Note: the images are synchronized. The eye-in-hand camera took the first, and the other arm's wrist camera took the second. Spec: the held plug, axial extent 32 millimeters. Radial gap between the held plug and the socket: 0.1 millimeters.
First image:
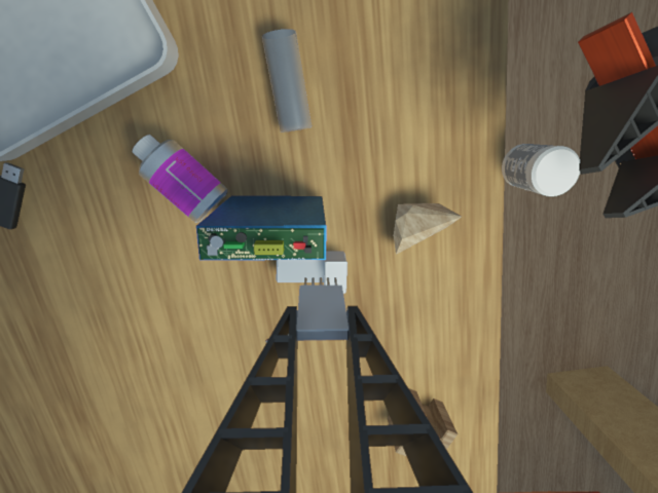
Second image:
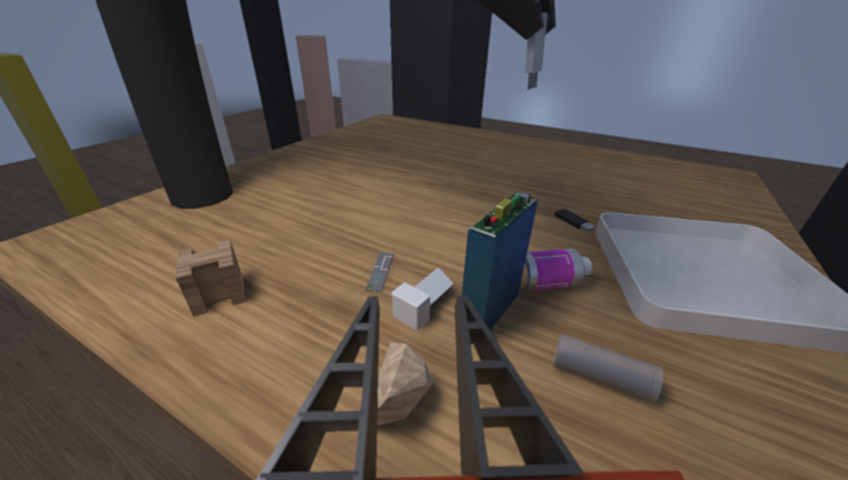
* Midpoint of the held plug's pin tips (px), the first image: (320, 278)
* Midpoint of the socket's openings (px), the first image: (268, 249)
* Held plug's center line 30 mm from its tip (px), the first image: (322, 330)
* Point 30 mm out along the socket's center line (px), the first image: (261, 269)
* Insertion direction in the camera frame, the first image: [-0.04, -0.30, 0.95]
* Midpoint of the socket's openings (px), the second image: (504, 202)
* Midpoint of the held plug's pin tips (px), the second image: (532, 88)
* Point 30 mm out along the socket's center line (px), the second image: (510, 162)
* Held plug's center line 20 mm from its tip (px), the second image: (536, 43)
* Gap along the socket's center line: 80.7 mm
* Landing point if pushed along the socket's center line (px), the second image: (508, 225)
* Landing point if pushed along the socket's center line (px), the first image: (317, 221)

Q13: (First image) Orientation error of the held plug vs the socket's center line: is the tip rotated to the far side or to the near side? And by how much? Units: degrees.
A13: Near side, 5 degrees

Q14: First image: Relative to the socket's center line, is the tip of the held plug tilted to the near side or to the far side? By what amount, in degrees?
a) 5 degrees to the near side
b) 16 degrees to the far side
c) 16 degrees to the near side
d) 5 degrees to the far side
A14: a

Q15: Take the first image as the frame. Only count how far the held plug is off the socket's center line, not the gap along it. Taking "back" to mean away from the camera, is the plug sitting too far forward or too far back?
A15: too far forward
